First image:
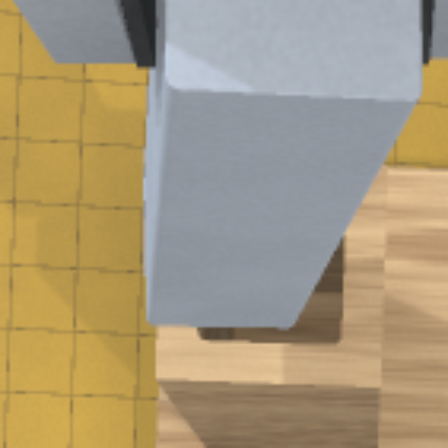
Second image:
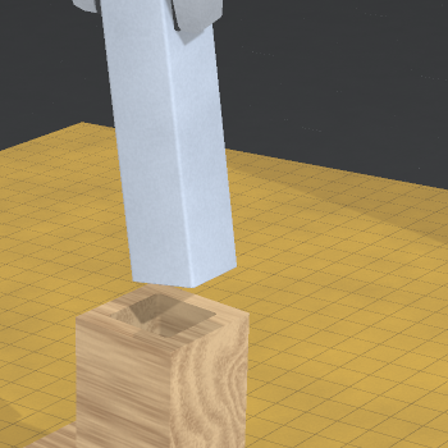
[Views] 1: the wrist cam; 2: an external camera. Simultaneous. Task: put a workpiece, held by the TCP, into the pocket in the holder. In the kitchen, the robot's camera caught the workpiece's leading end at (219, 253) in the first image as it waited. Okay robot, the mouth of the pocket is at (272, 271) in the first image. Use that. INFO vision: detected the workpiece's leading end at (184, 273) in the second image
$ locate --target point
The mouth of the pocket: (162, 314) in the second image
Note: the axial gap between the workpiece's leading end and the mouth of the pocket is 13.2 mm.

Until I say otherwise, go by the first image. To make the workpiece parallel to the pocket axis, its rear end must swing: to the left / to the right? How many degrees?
9 deg left
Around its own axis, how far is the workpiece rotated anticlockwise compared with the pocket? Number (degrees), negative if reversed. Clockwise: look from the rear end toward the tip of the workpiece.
3
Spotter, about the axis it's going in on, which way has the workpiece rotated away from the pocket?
Counterclockwise
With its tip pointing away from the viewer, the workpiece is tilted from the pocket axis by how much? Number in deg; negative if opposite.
4
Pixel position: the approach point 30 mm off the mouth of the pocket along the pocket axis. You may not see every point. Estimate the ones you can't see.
(256, 206)
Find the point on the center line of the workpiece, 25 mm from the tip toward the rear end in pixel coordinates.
(233, 199)
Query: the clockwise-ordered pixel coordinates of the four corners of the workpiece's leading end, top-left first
(143, 176), (291, 182), (295, 328), (146, 325)
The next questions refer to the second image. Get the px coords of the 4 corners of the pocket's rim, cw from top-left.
(107, 316), (158, 292), (218, 313), (167, 338)
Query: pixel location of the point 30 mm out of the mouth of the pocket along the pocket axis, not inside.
(164, 210)
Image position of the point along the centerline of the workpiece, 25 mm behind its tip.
(174, 181)
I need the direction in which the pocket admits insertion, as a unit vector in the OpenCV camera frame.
[-0.01, 0.93, 0.37]
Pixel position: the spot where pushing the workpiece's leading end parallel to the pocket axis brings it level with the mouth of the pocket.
(184, 319)
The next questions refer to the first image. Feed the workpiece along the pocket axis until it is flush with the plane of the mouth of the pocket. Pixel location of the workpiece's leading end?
(229, 279)
